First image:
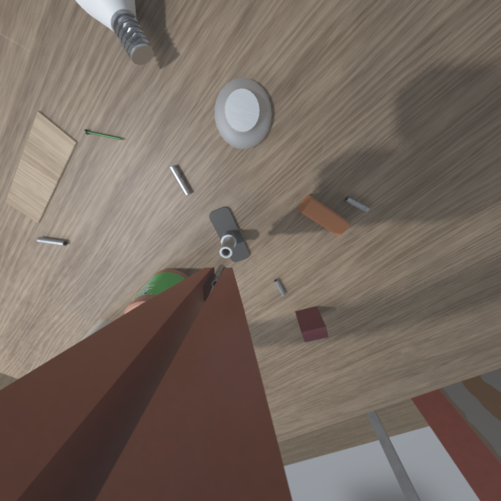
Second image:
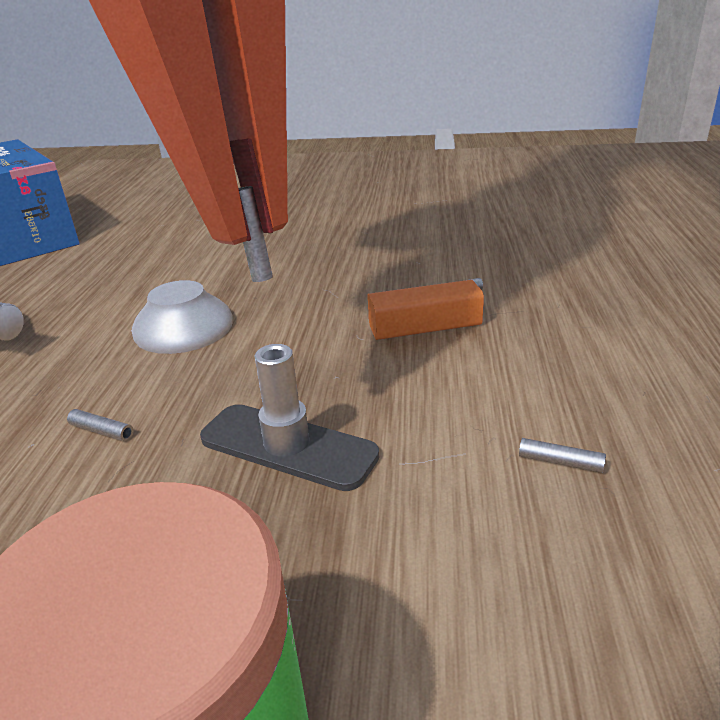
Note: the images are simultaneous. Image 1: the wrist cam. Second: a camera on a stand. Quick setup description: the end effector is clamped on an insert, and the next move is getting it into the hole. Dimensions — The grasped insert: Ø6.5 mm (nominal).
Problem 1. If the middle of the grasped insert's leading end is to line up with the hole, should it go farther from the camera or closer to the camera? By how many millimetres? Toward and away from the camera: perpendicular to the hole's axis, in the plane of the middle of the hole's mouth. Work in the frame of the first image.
0.0 mm
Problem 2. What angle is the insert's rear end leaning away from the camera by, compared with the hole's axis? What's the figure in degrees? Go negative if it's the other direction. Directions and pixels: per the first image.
-11.0
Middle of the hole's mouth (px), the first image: (225, 252)
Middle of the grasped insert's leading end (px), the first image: (221, 268)
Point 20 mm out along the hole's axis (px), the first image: (222, 263)
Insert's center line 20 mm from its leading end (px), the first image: (217, 279)
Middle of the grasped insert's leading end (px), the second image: (262, 278)
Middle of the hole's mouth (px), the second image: (273, 353)
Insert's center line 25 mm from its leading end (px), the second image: (243, 196)
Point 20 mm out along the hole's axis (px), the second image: (265, 298)
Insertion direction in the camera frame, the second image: [0.05, 0.85, 0.53]
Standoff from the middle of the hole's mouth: 26.8 mm
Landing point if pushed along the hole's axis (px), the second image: (273, 352)
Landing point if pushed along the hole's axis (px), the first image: (225, 252)
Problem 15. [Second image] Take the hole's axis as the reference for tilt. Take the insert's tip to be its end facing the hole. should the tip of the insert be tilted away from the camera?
yes
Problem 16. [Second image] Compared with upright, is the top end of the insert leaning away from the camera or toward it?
away
